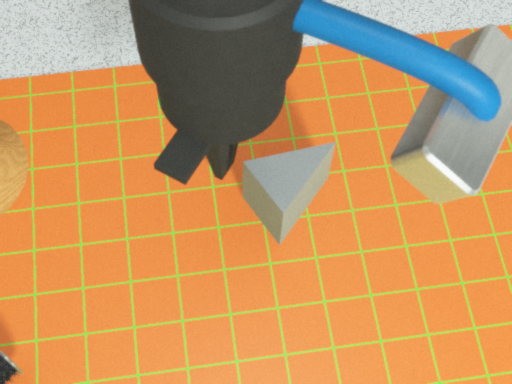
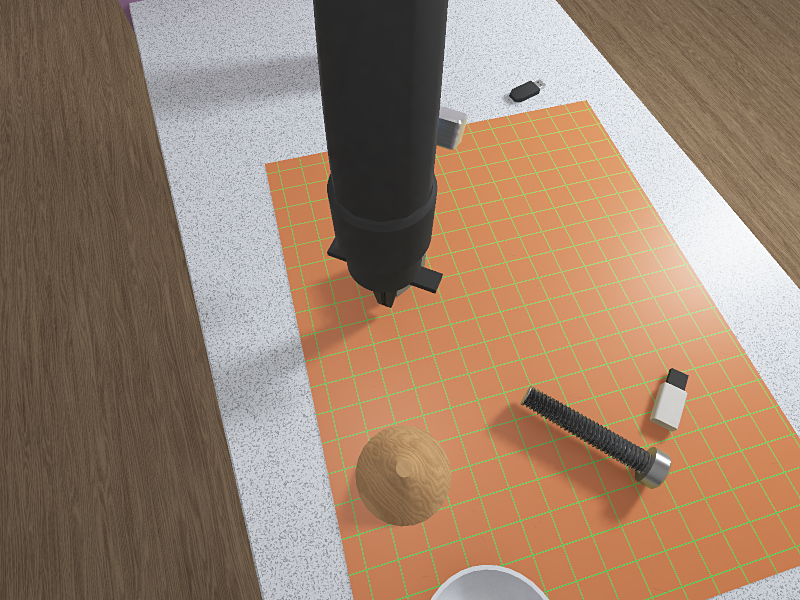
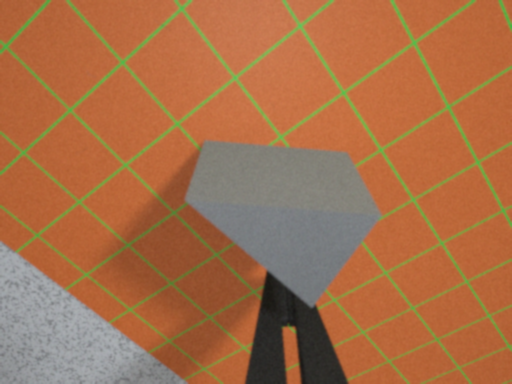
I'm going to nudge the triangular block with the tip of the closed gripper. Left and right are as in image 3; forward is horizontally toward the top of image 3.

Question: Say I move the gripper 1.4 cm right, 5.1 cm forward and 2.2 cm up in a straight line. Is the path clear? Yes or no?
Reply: No
